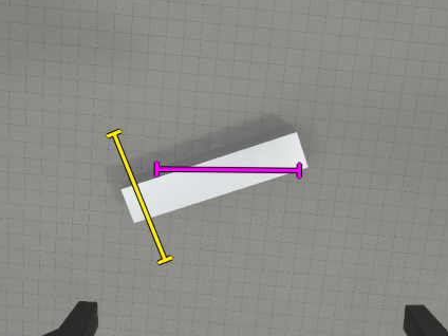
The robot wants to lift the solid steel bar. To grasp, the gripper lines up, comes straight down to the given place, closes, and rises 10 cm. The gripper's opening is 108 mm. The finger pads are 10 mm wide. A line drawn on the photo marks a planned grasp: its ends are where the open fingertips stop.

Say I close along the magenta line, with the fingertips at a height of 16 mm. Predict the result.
A finger hits the solid steel bar on the way in.
